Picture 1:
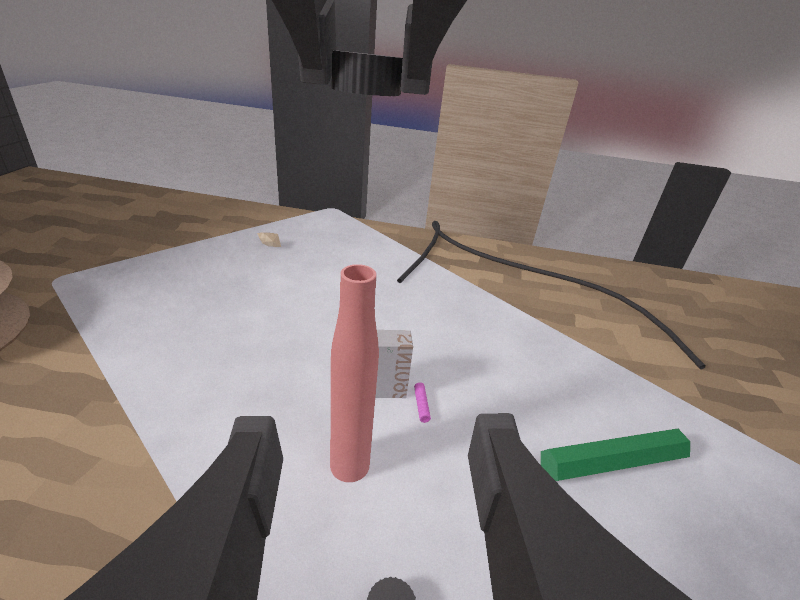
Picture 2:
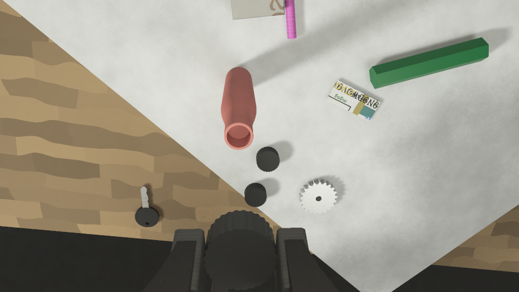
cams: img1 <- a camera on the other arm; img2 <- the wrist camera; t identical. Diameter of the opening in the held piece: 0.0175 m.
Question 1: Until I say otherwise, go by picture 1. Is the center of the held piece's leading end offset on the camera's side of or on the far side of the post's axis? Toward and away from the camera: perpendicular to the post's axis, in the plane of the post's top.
camera's side

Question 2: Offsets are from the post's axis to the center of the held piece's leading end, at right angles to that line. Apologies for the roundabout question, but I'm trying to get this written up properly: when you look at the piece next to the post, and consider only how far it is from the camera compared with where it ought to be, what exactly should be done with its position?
Move it farther from the camera

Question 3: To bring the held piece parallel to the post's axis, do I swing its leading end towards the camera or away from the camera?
away

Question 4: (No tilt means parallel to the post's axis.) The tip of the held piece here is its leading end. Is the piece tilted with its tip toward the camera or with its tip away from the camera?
It's tilted 4.8° with its tip toward the camera.

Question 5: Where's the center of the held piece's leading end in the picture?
(366, 91)

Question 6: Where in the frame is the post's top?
(358, 272)

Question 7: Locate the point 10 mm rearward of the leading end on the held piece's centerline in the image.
(368, 57)

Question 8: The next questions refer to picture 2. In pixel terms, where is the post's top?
(238, 136)

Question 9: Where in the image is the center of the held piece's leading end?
(240, 239)

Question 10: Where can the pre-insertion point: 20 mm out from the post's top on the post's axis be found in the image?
(238, 152)

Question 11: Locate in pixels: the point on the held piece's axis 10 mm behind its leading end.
(240, 258)

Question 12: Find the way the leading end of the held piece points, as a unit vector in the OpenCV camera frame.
[-0.06, -0.32, 0.95]

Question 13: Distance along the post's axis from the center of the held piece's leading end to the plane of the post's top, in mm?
74.7 mm

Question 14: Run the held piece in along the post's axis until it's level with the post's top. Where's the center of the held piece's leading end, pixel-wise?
(239, 149)

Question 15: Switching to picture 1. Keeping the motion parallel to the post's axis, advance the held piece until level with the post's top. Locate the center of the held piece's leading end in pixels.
(357, 281)
